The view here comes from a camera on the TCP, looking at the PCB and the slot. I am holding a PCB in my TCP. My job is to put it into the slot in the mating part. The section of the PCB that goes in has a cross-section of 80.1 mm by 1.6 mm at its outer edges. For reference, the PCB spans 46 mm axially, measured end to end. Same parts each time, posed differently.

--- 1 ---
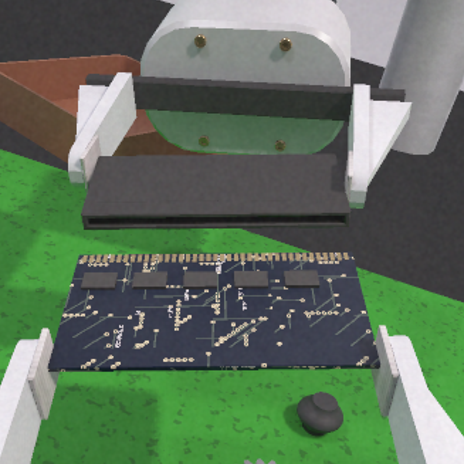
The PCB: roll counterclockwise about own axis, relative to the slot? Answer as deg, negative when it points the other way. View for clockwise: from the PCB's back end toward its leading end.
0
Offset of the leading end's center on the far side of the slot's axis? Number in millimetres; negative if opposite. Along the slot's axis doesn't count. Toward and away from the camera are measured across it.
0.0
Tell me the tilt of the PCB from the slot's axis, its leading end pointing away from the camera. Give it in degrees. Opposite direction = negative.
0
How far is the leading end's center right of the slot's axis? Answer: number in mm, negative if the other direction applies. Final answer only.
0.0
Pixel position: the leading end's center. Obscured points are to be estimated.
(215, 255)
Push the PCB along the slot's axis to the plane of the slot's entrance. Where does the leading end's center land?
(216, 221)
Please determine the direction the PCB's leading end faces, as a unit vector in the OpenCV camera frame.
[-0.01, -0.69, 0.73]

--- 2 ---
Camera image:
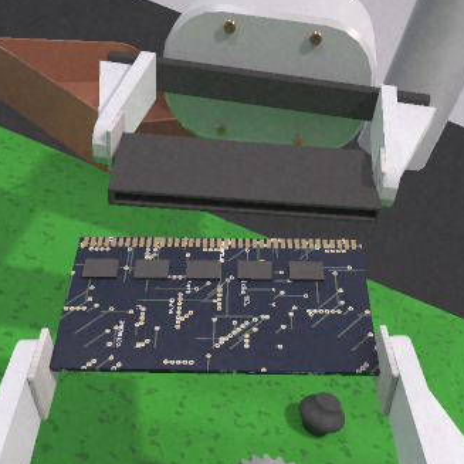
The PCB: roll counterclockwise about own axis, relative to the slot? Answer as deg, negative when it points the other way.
5
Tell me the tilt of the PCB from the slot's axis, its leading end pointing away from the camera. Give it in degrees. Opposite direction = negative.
-10
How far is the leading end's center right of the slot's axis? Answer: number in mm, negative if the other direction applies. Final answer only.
-8.0
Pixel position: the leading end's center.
(219, 239)
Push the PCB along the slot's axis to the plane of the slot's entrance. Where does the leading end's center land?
(220, 206)
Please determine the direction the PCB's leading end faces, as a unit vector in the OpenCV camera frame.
[0.02, -0.79, 0.61]

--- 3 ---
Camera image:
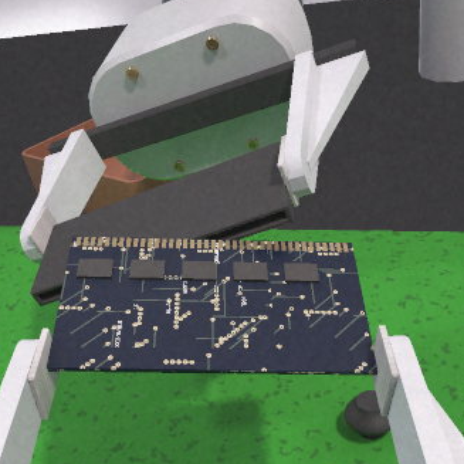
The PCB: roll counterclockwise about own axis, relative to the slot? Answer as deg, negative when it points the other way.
-25
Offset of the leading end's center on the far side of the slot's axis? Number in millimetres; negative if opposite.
-9.2
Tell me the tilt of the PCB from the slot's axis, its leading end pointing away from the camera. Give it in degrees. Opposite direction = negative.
-8
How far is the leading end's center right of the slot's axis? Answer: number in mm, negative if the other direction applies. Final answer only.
16.4
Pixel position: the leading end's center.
(213, 241)
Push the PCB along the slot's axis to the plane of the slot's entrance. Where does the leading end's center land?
(213, 239)
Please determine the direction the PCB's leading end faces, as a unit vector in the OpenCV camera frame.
[-0.02, -0.78, 0.62]

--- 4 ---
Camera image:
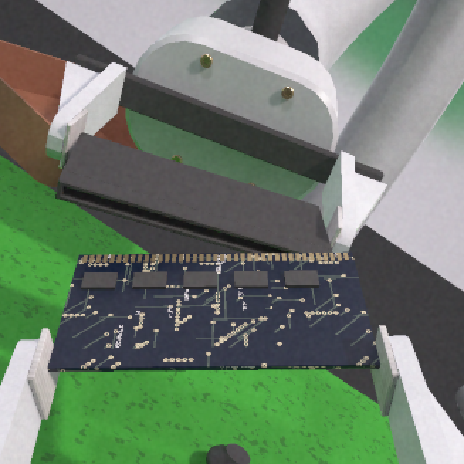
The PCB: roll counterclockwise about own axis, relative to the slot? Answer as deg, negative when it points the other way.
19
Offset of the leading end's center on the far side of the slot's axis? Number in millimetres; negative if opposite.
5.4
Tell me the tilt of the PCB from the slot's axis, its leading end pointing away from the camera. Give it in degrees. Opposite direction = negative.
-6
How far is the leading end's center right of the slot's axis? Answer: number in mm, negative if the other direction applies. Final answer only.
4.5
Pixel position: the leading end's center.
(215, 255)
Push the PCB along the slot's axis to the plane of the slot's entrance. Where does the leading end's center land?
(215, 247)
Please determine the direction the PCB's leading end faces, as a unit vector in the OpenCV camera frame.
[-0.01, -0.69, 0.73]

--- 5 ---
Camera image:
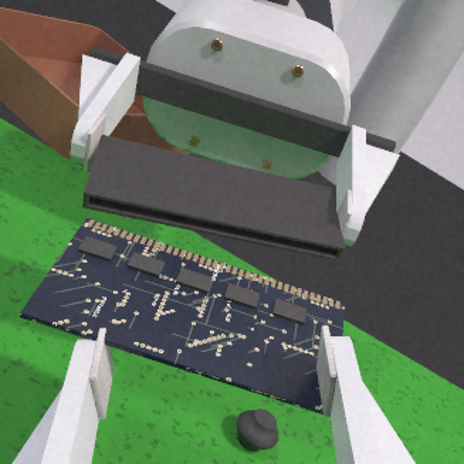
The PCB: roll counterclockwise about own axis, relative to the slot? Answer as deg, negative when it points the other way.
0
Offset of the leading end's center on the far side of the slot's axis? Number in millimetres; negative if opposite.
-0.1
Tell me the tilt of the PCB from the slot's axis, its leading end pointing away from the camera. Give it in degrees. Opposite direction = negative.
3
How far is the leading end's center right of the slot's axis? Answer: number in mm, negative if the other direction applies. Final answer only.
-0.3
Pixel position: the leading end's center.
(216, 262)
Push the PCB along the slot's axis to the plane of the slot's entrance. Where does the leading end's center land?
(216, 228)
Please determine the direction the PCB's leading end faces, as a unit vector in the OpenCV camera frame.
[0.18, -0.64, 0.75]

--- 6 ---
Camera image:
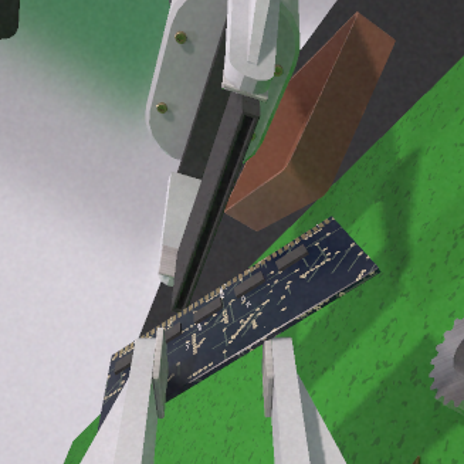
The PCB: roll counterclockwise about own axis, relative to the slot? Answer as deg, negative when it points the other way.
-40
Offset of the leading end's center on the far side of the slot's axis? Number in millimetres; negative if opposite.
0.8
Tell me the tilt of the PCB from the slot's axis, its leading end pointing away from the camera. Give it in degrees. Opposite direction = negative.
18
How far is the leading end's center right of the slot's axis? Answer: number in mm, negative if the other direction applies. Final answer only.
3.7
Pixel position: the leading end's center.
(219, 289)
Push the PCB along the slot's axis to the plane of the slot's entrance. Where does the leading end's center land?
(220, 228)
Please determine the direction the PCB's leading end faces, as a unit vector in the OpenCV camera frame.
[-0.08, -0.43, 0.90]

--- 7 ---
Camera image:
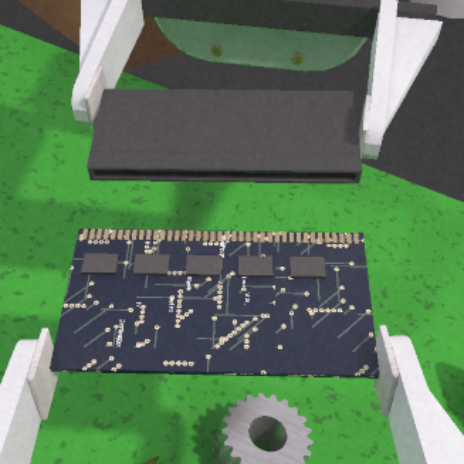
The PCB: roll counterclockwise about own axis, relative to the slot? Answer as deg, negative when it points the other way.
0
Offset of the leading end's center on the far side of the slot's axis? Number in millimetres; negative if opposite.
-3.4
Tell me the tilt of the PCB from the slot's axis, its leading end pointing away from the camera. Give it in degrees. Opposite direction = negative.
0
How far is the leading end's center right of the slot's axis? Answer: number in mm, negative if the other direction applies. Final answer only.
-0.3
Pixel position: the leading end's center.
(220, 232)
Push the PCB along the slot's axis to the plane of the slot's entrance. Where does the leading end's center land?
(223, 167)
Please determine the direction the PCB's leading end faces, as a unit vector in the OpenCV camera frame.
[0.03, -0.84, 0.54]
